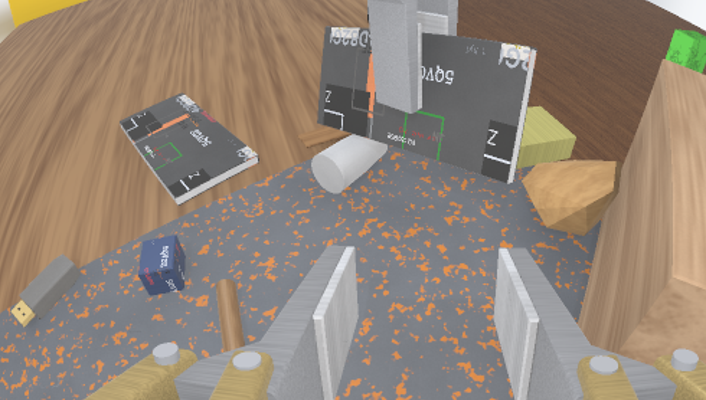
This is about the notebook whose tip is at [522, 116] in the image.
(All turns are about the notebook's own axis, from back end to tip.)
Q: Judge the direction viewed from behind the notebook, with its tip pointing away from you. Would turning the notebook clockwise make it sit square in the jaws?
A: yes
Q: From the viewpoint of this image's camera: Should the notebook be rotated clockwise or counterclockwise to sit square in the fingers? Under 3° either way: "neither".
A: counterclockwise
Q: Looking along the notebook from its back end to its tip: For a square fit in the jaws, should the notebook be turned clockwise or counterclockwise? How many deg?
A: 18° clockwise
